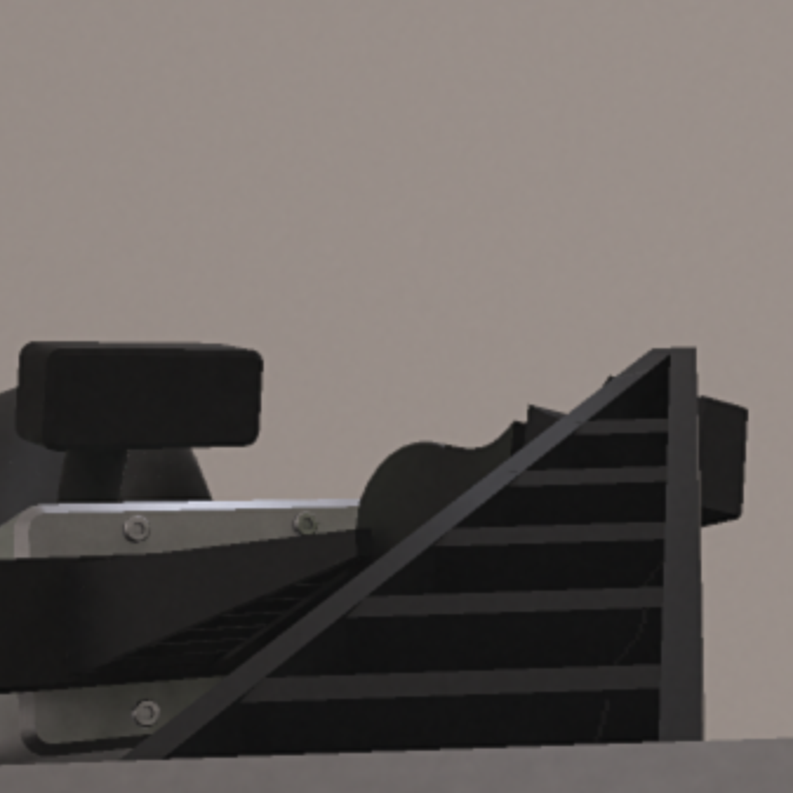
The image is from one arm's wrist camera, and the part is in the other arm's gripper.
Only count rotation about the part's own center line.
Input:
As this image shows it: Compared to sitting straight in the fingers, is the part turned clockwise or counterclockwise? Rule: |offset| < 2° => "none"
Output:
Clockwise

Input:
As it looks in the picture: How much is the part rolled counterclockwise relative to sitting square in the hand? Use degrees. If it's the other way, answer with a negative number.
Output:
-12

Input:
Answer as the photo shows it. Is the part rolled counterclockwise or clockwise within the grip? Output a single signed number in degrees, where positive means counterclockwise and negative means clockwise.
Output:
-12

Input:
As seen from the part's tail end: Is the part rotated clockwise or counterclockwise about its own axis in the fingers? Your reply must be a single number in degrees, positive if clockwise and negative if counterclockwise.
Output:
-12
